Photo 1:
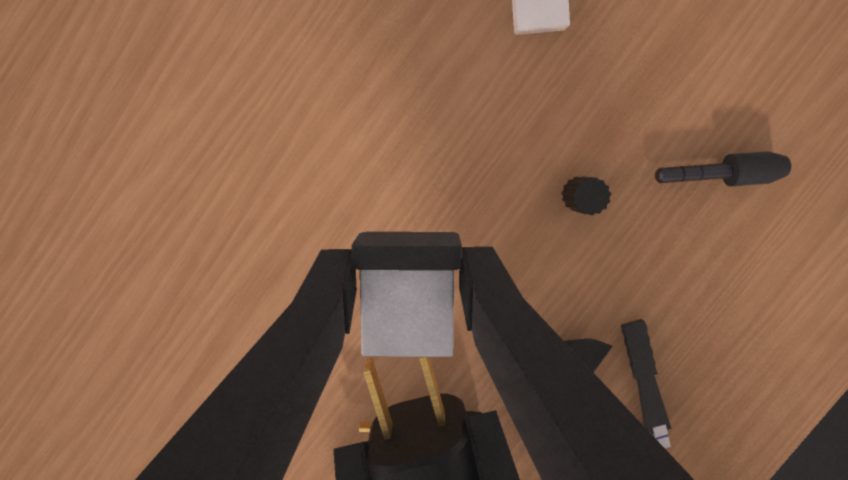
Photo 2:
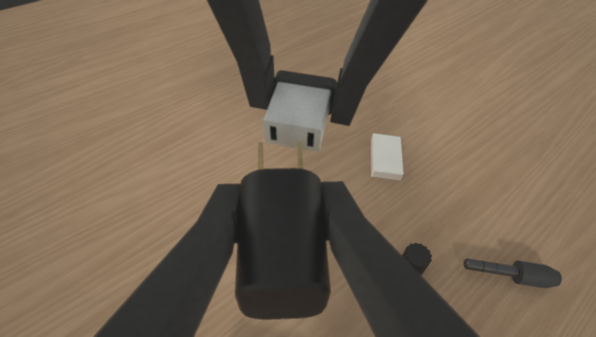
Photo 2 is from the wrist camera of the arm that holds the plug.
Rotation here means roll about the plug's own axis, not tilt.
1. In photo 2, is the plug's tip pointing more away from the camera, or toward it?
Away
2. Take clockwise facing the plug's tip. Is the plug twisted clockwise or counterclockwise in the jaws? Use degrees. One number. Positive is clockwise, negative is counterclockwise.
0
